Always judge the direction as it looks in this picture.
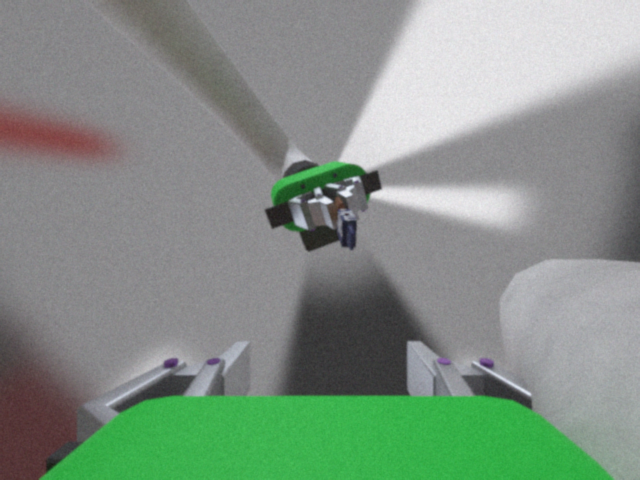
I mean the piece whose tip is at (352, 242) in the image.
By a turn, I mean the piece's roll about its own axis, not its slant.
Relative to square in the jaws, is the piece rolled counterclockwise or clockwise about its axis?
clockwise

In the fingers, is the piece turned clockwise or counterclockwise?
clockwise
